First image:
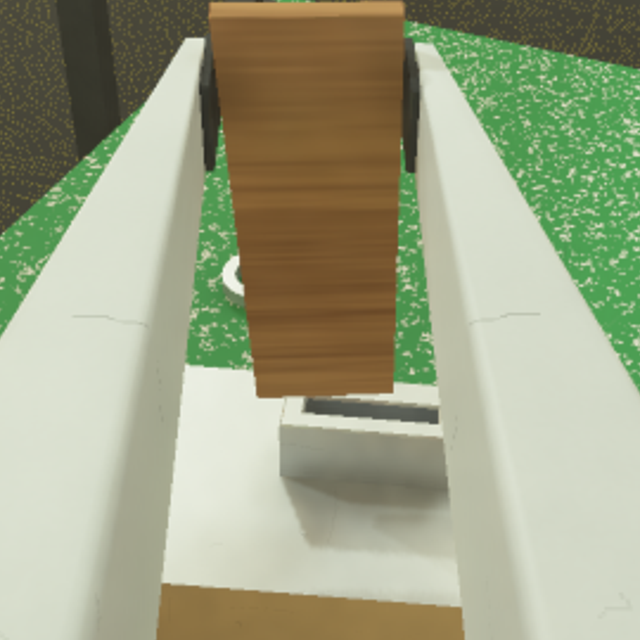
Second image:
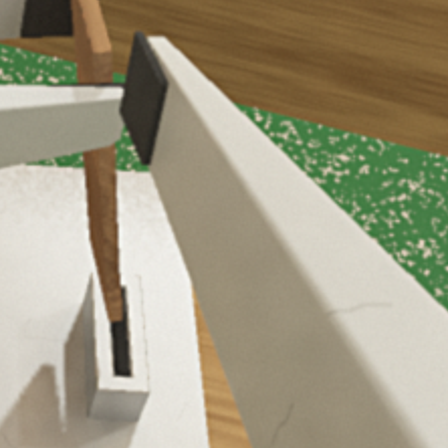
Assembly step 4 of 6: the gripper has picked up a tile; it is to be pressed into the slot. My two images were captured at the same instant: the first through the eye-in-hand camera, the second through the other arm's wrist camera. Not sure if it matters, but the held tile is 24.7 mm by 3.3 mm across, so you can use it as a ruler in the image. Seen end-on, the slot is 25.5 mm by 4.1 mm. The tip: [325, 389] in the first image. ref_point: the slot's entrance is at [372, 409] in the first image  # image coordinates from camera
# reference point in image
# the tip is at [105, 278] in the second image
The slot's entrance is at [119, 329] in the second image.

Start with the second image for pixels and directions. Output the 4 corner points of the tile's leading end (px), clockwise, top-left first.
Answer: [88, 239], [102, 237], [122, 320], [108, 322]
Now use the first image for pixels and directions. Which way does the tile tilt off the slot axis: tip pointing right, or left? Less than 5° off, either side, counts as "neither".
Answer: neither
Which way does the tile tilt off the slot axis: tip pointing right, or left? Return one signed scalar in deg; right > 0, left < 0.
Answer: 1
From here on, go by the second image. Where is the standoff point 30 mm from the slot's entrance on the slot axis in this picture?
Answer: [145, 256]
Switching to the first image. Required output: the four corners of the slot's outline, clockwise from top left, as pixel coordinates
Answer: [307, 396], [439, 407], [438, 422], [304, 411]
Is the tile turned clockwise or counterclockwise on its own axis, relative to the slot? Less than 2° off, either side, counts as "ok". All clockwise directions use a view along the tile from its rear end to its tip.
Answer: Counterclockwise
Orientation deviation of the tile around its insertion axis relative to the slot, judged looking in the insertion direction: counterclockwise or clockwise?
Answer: counterclockwise
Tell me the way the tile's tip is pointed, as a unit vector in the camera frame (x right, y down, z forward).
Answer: [-0.06, 0.64, 0.76]
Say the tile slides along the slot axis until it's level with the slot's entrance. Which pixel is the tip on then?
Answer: [325, 423]
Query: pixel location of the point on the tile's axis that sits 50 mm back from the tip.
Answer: [316, 200]
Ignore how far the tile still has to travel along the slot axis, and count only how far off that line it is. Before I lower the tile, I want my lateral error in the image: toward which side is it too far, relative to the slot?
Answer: The left.
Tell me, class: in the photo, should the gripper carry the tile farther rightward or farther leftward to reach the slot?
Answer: It should carry it farther rightward.
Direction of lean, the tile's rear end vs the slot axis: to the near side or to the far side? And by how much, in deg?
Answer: Near side, 12°
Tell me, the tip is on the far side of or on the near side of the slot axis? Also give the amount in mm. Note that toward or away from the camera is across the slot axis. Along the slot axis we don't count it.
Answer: Near side, 3.8 mm
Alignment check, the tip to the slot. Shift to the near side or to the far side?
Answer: Far side
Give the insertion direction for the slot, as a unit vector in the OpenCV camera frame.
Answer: [-0.07, 0.79, 0.61]
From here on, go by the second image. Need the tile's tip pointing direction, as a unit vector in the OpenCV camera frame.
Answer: [0.15, 0.59, 0.79]
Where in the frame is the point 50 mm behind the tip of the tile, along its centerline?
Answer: [97, 137]
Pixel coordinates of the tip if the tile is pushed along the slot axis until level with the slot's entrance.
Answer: [98, 299]
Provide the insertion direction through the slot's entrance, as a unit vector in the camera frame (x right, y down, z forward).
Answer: [-0.05, 0.58, 0.81]
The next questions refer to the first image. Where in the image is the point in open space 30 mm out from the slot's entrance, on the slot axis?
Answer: [377, 287]
